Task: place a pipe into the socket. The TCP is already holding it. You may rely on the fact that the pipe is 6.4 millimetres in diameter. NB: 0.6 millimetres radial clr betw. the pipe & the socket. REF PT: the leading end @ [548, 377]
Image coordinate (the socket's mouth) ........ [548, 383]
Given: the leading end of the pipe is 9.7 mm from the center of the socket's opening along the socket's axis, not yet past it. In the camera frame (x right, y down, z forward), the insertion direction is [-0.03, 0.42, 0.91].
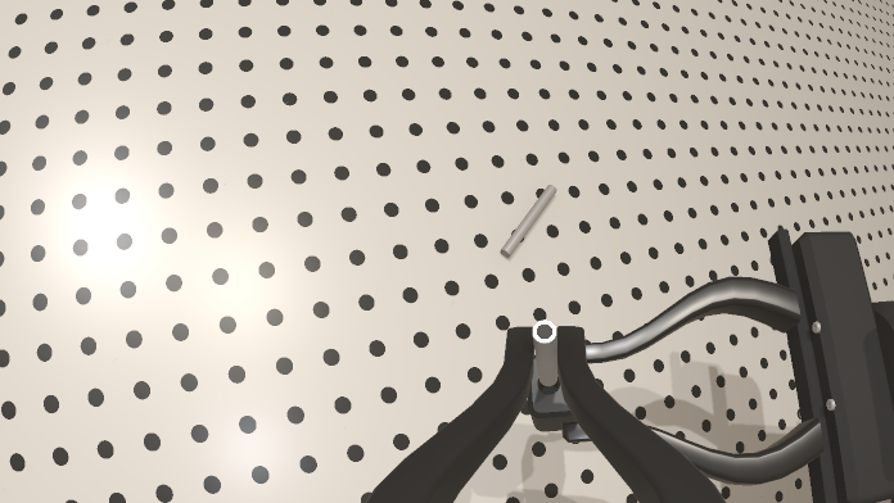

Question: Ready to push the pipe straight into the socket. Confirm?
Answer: Yes. It's lined up and straight, so guide it straight in.
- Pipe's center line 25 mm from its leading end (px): [546, 360]
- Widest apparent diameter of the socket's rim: 21 px
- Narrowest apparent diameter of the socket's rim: 21 px
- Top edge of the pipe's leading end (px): [548, 368]
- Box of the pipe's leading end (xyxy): [539, 368, 557, 386]
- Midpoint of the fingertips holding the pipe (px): [545, 331]
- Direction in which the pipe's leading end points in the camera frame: [-0.03, 0.43, 0.90]
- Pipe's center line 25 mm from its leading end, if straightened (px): [546, 360]
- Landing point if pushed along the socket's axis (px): [548, 382]
